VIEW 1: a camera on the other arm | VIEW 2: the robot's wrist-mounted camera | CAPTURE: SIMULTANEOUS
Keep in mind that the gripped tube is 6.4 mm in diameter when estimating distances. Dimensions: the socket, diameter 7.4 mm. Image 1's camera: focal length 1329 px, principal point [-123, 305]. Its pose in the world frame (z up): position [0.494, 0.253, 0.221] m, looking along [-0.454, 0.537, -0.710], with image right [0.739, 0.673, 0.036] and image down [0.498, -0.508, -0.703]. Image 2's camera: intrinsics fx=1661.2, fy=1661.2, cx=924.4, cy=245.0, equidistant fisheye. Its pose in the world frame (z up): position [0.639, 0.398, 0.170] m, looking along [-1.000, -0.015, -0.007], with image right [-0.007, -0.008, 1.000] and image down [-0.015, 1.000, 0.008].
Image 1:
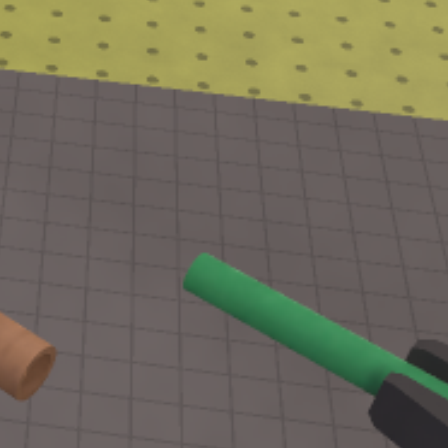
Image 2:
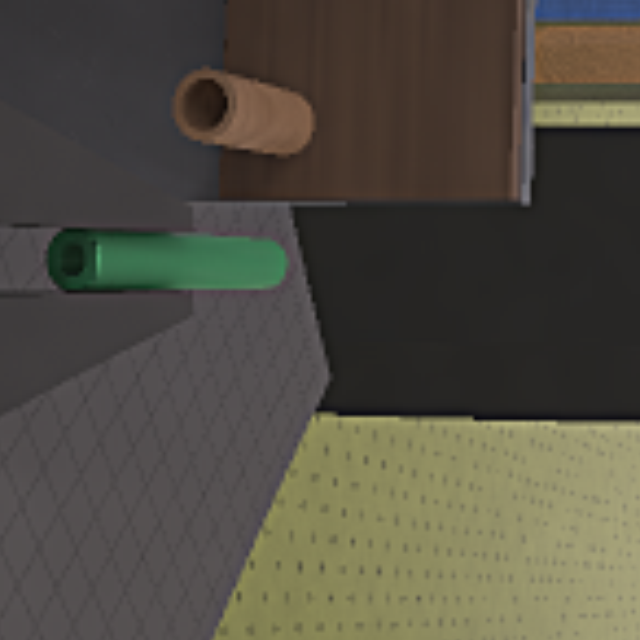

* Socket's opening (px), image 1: [36, 373]
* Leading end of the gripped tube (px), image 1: [195, 271]
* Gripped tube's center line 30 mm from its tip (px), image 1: [374, 370]
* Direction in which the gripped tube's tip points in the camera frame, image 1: [-0.74, -0.48, 0.47]
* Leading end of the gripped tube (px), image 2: [264, 263]
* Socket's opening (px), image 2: [204, 104]
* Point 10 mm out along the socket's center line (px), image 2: [173, 97]
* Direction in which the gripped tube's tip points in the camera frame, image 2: [-0.01, 0.02, 1.00]
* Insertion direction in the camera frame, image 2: [0.01, 0.02, 1.00]
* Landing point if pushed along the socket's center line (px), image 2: [296, 263]
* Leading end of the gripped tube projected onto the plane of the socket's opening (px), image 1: [133, 235]
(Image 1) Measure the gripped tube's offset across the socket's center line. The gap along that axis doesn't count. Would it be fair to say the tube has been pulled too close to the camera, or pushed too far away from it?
pushed
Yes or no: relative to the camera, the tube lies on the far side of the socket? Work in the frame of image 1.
Yes
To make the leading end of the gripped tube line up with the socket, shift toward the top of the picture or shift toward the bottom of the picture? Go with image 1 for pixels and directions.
Down
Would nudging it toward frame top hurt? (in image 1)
Yes
